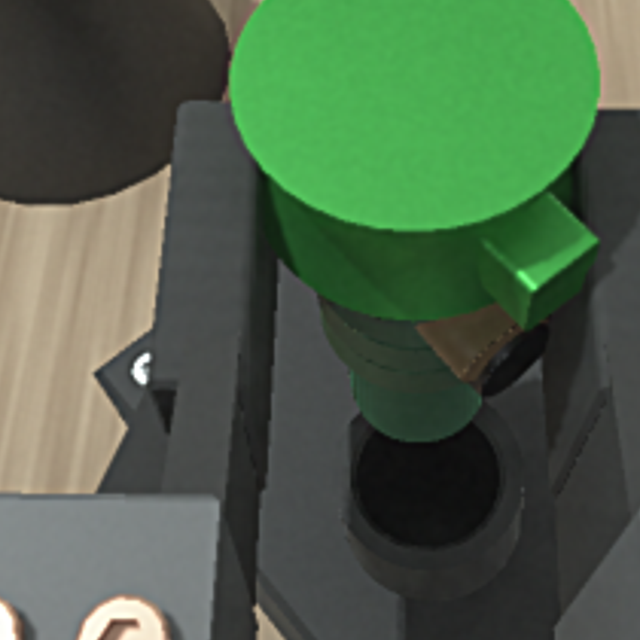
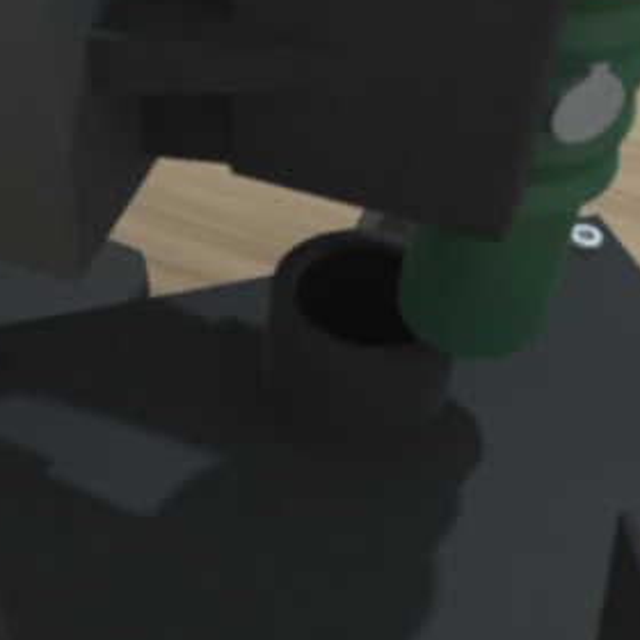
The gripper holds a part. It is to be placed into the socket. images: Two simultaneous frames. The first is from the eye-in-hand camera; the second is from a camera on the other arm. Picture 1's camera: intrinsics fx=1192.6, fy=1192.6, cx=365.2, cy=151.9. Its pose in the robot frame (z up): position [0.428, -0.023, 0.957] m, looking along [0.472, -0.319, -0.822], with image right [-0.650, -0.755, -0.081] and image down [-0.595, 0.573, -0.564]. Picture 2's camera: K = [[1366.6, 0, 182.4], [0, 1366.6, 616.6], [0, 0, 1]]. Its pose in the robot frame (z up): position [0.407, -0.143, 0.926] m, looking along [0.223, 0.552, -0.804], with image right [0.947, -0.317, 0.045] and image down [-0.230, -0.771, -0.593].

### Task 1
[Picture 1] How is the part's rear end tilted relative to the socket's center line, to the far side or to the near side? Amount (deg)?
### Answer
1 degree to the near side
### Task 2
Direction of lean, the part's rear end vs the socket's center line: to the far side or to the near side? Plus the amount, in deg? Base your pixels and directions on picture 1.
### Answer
1 degree to the near side
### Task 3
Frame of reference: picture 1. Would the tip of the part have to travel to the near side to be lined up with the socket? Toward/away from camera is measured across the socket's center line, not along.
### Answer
yes
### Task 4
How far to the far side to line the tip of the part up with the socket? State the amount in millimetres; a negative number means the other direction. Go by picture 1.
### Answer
-10.0
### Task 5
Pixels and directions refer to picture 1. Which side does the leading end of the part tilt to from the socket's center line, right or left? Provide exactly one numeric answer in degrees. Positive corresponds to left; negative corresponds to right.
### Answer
2
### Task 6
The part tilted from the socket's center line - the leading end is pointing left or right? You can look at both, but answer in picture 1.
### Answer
left
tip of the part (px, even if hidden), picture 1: (418, 379)
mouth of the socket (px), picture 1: (427, 472)
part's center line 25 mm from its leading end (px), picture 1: (416, 270)
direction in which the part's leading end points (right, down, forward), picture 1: [0.04, 0.56, 0.83]
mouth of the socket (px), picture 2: (370, 291)
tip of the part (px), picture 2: (470, 308)
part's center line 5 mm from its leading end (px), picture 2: (480, 269)
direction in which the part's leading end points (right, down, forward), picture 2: [-0.02, 0.57, 0.82]
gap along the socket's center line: 0.9 mm
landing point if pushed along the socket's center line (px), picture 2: (468, 316)
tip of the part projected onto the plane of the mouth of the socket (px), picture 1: (418, 383)
